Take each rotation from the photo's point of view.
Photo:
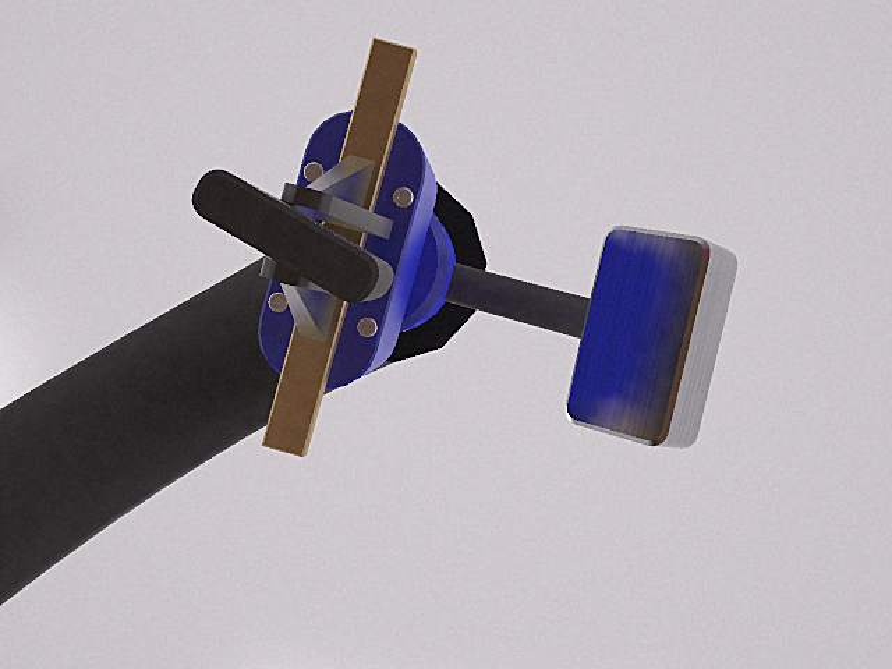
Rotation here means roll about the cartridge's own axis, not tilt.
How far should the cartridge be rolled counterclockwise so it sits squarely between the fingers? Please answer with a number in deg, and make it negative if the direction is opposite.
14.9
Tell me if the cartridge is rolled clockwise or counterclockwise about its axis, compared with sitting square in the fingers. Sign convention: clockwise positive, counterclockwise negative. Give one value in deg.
14.9
